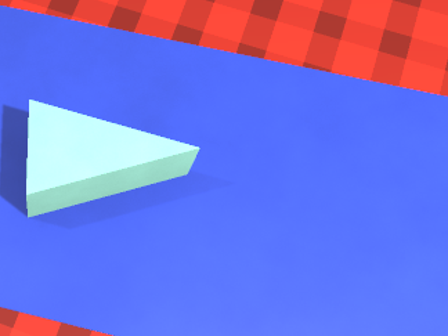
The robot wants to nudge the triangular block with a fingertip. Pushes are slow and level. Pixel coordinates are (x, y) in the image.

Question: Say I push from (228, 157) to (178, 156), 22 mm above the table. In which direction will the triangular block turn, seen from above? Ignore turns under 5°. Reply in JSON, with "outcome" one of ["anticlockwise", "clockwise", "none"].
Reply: {"outcome": "none"}
